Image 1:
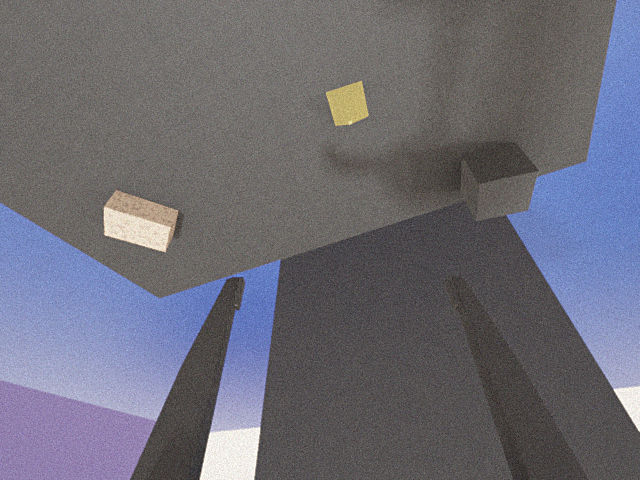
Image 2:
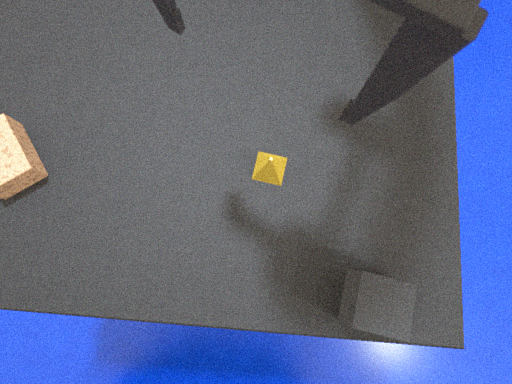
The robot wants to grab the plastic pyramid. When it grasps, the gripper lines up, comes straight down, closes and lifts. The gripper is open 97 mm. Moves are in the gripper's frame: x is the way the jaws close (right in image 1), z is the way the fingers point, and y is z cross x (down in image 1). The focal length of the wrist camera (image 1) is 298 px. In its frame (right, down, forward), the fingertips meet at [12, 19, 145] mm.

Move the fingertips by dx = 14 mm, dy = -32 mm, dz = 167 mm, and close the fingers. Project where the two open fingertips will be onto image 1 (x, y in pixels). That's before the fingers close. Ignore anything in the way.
[292, 80] and [416, 79]

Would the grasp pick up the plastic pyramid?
No

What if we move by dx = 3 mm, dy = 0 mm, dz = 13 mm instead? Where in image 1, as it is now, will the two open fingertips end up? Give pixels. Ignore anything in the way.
[255, 258] and [443, 258]

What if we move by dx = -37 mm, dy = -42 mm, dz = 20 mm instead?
[146, 184] and [373, 183]

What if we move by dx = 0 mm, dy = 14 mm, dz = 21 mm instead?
[256, 262] and [427, 261]

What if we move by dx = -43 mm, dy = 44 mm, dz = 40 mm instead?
[205, 268] and [346, 268]
